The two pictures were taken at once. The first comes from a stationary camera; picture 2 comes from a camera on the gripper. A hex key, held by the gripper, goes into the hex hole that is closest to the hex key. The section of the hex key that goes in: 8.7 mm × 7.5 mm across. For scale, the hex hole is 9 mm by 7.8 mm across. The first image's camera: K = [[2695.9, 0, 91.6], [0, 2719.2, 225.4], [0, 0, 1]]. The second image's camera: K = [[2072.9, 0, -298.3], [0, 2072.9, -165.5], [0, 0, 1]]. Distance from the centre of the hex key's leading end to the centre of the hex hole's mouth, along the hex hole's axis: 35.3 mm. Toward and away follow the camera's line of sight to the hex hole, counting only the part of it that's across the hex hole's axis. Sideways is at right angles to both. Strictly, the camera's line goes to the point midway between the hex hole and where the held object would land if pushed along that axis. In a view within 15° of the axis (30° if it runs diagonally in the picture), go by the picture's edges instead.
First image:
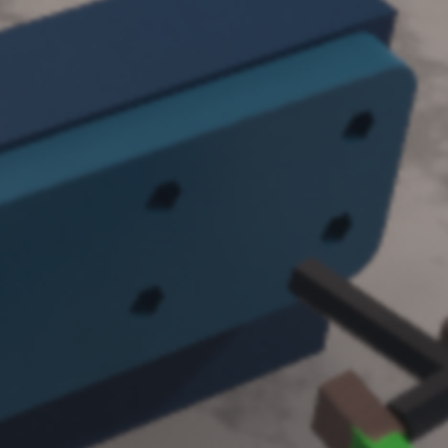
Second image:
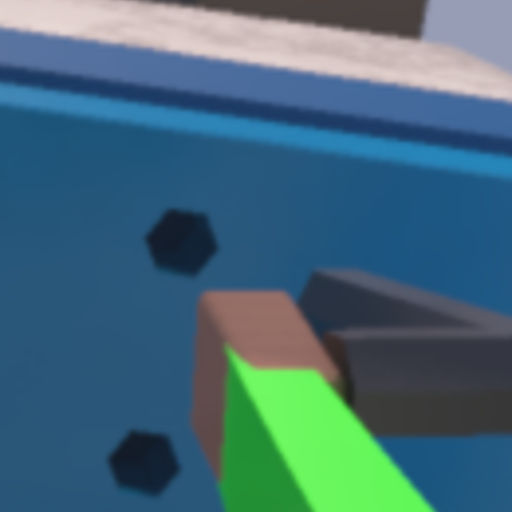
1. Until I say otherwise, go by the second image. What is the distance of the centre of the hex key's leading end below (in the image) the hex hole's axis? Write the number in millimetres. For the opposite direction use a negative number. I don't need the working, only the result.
-3

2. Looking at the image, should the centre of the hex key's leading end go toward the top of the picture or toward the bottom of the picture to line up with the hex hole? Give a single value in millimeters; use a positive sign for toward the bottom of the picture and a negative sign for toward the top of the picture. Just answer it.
3

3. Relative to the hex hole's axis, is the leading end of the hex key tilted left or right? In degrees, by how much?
left, 1°

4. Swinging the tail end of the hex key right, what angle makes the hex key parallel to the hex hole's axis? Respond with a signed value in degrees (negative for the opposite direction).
-1

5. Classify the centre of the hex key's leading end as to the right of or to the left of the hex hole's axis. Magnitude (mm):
right, 6 mm

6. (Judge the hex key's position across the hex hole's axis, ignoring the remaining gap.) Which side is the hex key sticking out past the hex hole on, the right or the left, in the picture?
right

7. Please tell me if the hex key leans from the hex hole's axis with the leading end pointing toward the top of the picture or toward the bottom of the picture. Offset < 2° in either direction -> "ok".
down

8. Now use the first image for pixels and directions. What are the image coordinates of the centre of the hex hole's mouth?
(163, 198)

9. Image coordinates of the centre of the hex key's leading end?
(302, 276)

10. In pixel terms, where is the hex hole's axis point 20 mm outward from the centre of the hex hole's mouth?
(225, 257)

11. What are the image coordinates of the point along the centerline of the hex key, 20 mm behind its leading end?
(372, 324)

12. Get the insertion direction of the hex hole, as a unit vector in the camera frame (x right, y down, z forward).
[-0.57, -0.56, 0.60]

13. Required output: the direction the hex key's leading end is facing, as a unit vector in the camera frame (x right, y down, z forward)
[-0.58, -0.41, 0.70]

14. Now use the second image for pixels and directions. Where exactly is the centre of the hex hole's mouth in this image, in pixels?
(181, 243)

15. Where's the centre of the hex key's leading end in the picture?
(334, 307)

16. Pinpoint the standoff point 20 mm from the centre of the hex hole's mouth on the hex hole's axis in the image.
(228, 295)

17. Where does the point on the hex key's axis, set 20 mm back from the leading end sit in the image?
(411, 336)

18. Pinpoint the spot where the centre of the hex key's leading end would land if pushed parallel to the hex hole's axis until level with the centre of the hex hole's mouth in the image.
(236, 214)

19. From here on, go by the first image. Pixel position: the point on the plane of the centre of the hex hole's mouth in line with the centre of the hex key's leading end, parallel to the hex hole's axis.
(190, 172)
